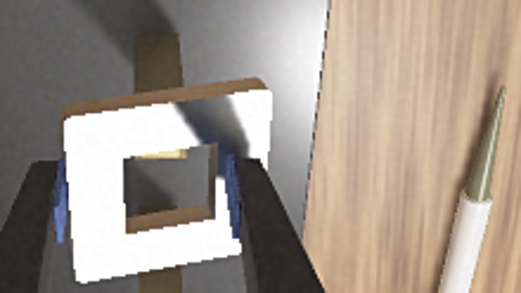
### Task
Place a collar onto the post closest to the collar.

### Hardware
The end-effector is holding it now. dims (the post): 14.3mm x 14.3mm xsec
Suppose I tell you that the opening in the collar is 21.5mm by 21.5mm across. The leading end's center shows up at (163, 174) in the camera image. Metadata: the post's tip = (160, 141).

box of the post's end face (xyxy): [141, 125, 179, 157]
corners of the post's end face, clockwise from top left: (141, 126), (179, 125), (179, 156), (141, 157)
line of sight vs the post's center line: 35°
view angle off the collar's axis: 39°
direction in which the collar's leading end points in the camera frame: [-0.24, -0.49, 0.84]
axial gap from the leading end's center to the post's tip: 33.0 mm
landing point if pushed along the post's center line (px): (160, 98)
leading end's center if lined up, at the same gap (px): (163, 221)
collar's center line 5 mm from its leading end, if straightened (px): (164, 188)
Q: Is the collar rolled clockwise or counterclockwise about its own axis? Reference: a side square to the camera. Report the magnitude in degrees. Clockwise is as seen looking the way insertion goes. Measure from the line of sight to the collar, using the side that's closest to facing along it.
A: clockwise, 20°
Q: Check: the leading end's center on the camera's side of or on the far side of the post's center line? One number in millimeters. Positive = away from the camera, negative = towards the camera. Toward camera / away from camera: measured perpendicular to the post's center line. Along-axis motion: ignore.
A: -13.8
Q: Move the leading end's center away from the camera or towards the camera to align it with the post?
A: away
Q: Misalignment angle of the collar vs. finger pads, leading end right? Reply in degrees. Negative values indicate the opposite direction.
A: -14
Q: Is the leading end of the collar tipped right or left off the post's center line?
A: left
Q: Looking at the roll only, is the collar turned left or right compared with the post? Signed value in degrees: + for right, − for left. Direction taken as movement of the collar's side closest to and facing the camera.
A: 0
